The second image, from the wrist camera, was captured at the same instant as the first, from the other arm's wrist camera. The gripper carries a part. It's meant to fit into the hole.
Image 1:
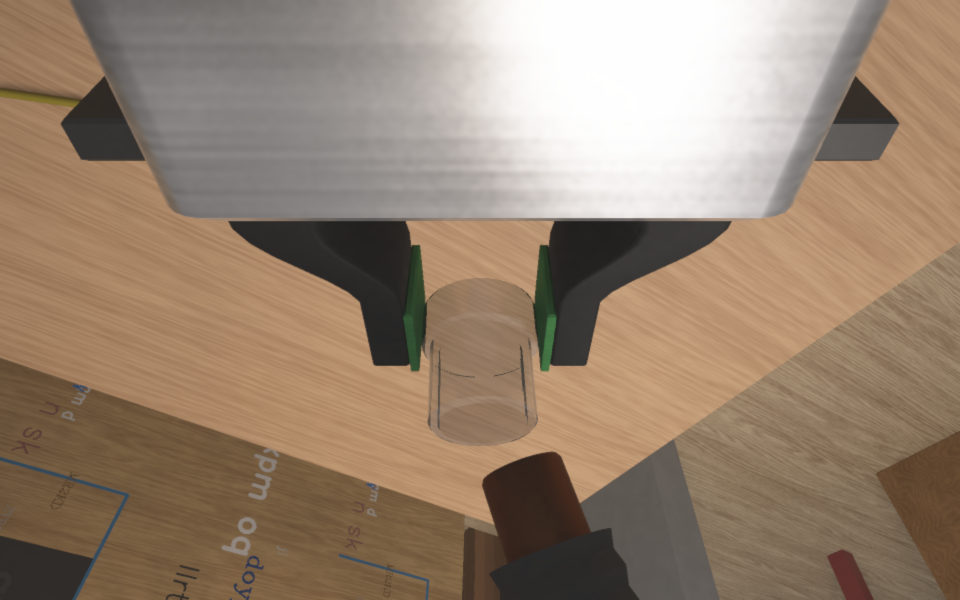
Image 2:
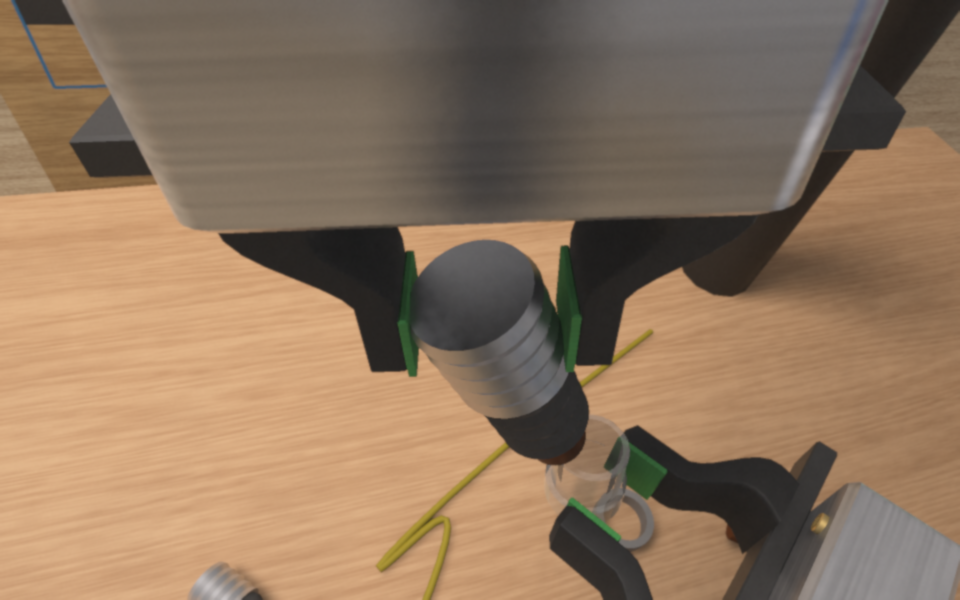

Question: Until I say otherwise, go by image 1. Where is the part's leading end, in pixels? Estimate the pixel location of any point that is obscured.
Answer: (520, 467)

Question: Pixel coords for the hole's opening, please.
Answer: (482, 424)

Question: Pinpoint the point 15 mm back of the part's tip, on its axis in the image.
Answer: (552, 556)

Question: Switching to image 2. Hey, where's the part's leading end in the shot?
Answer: (556, 437)

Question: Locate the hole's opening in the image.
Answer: (591, 445)

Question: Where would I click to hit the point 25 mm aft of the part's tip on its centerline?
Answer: (530, 393)

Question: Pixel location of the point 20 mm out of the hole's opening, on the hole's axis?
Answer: (601, 400)

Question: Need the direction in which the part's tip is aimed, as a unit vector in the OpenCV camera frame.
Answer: [0.33, 0.55, 0.77]

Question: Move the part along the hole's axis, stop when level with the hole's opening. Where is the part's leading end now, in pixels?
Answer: (555, 448)

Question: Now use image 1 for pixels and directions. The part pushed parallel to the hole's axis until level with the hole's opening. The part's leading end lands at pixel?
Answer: (518, 439)

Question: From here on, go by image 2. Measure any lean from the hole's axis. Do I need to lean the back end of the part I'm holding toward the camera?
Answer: No.

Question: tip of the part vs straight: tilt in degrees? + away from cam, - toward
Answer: +11.8°

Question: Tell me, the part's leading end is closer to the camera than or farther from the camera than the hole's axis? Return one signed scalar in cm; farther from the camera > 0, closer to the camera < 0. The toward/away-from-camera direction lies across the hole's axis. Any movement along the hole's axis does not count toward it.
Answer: -0.29

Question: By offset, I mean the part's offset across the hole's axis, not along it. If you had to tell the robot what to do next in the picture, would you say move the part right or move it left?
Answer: I'd say move it right.

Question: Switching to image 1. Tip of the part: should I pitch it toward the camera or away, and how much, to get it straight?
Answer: Away, 9.3°
